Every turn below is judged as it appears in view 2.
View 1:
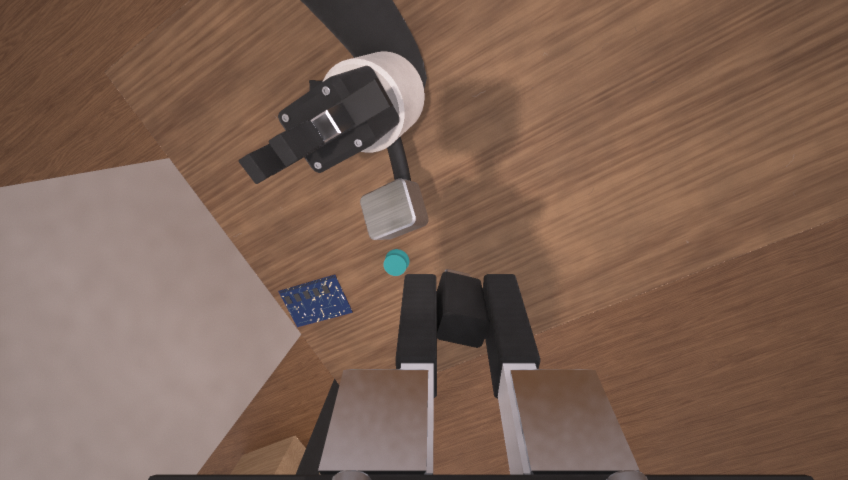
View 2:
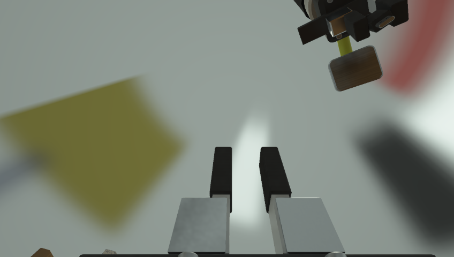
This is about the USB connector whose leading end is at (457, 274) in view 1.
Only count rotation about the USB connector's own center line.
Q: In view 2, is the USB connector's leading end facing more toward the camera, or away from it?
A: Toward
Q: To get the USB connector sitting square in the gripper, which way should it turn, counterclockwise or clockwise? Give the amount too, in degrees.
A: 15° clockwise
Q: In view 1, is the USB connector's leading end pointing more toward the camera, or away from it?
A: Away
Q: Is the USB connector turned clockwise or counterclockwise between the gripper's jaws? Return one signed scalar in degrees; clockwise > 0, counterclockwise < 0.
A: -15
